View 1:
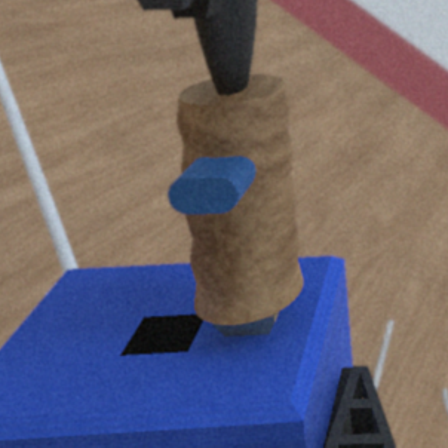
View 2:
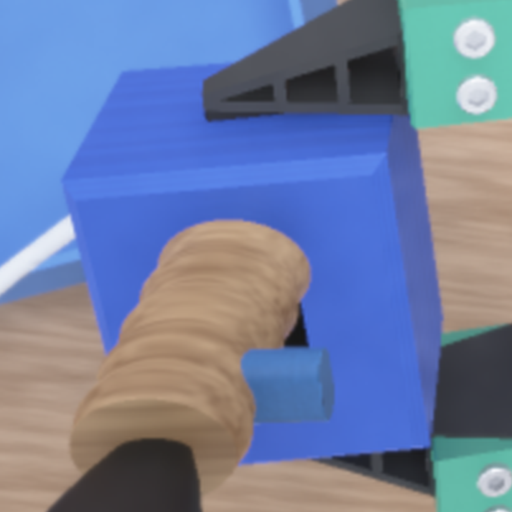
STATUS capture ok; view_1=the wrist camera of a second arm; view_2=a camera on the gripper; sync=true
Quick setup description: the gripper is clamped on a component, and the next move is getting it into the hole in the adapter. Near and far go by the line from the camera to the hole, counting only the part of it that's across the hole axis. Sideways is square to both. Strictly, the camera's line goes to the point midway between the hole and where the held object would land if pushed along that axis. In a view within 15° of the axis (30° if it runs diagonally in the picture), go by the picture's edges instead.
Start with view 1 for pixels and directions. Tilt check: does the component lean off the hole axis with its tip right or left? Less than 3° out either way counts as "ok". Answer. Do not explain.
ok
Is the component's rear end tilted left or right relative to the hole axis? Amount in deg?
right, 1.5°
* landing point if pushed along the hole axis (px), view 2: [246, 245]
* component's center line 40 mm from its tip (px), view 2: [142, 476]
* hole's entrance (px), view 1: [165, 333]
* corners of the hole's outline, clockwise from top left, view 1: [143, 316], [207, 313], [188, 352], [119, 356]
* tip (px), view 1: [252, 324]
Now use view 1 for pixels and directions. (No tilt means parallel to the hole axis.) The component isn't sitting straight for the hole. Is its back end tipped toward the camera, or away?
Away
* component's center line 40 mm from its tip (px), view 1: [231, 64]
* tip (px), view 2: [246, 246]
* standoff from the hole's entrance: 0 mm
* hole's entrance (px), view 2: [268, 324]
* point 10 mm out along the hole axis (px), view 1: [156, 273]
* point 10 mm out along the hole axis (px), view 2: [254, 375]
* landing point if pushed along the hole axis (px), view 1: [253, 326]
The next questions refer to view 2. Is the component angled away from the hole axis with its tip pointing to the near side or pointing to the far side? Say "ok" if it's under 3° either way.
ok
